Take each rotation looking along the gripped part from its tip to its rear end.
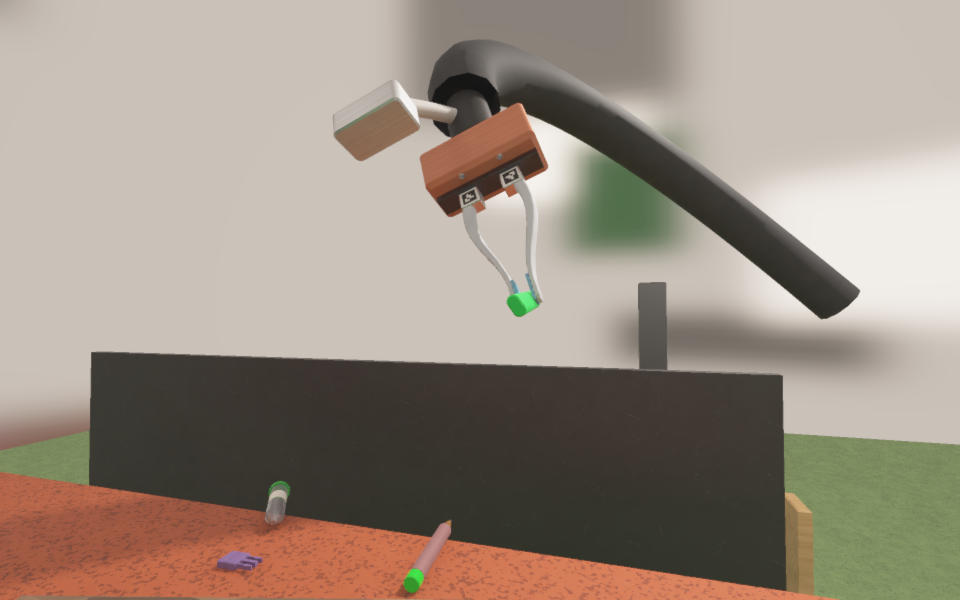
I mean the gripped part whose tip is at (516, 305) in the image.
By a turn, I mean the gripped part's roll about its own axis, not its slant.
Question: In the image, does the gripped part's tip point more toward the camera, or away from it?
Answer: Toward
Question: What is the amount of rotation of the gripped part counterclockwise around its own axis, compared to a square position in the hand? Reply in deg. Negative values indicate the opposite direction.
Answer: 12
